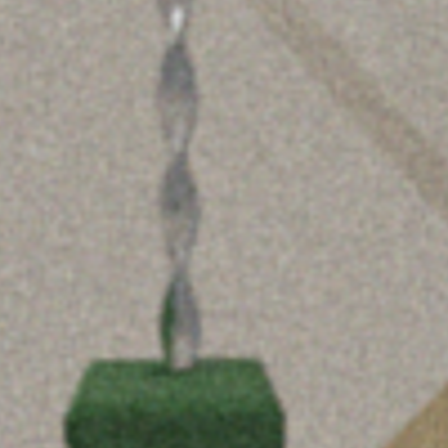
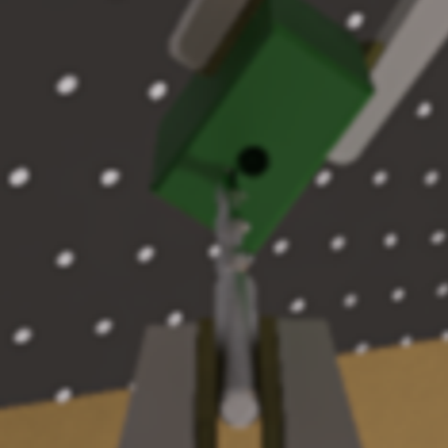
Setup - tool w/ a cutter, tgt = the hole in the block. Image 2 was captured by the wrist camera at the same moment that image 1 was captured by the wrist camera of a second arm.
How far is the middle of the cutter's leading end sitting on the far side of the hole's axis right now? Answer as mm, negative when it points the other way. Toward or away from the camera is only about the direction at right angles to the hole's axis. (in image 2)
2.8
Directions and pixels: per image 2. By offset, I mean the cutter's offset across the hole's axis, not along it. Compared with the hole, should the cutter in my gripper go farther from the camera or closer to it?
It should go closer to the camera.
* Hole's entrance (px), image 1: (170, 372)
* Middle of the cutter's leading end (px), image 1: (179, 364)
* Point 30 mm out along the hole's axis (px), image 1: (168, 34)
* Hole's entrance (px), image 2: (253, 161)
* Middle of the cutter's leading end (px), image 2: (231, 181)
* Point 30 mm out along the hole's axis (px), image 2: (258, 249)
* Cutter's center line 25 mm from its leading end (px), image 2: (233, 254)
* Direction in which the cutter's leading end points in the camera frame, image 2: [-0.13, -0.32, 0.94]
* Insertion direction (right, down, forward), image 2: [-0.12, -0.33, 0.94]
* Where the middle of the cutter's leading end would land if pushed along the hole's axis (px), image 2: (231, 181)
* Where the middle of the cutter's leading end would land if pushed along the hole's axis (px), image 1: (179, 366)
